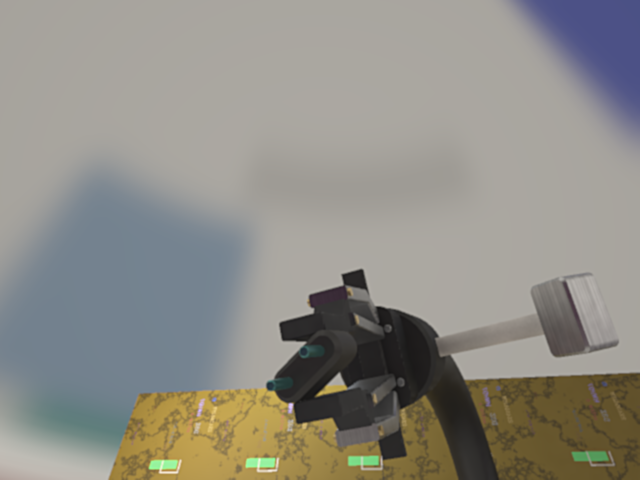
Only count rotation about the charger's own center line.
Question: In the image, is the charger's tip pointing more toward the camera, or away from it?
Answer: toward
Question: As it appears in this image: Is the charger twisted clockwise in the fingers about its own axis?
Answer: no
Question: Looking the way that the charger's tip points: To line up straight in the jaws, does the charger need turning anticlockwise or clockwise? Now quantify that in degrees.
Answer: anticlockwise, 30°
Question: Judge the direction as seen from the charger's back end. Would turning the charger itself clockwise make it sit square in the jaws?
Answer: no
